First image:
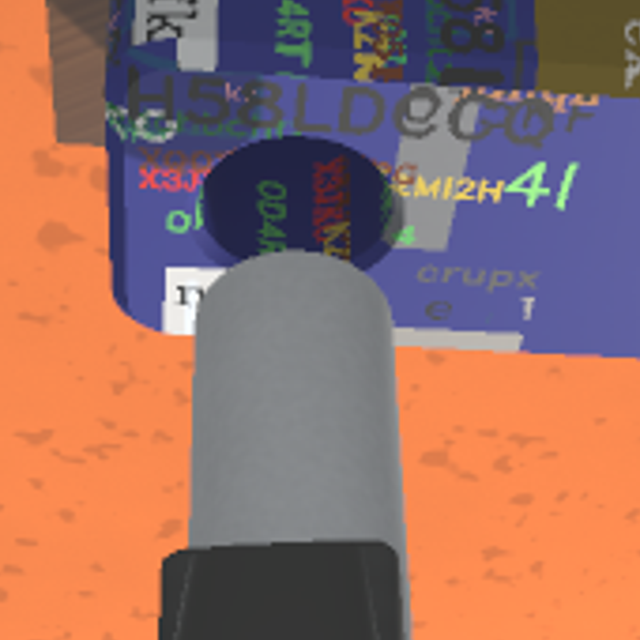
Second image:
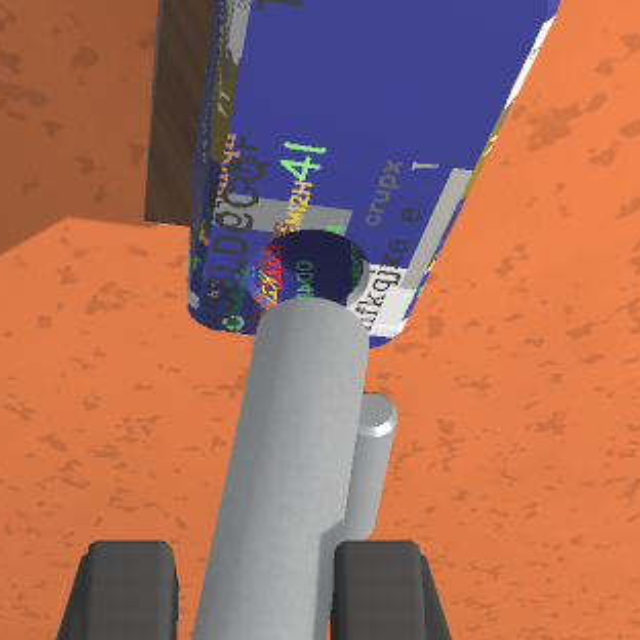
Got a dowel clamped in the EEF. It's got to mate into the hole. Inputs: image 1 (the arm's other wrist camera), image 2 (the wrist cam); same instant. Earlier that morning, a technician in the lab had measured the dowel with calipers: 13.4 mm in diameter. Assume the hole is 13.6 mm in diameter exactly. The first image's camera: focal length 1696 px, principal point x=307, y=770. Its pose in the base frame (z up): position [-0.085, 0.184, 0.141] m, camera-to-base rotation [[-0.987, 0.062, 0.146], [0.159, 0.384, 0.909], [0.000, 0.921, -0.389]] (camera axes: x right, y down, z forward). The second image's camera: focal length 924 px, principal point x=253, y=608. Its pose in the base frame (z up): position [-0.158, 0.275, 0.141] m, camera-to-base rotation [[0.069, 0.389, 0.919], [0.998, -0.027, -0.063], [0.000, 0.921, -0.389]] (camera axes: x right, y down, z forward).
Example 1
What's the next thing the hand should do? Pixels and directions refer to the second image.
Swing the dowel's back end 9 degrees right and 3 degrees farther from the camera, pivoting on its tip. Move the dowel 0.7 mm left. Then guide it straight in.
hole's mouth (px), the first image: x=295, y=216
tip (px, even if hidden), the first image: x=293, y=312
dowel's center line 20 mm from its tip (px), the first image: x=297, y=538
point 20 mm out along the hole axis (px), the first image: x=294, y=462
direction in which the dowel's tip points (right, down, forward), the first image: [-0.02, -0.84, 0.54]
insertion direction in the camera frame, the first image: [0.00, -0.92, 0.39]
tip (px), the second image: x=315, y=328
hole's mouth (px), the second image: x=307, y=277
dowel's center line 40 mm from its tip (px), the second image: x=260, y=632
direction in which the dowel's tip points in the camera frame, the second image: [0.17, -0.89, 0.41]
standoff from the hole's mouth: 7.6 mm
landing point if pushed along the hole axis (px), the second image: x=313, y=278
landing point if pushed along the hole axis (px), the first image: x=293, y=223
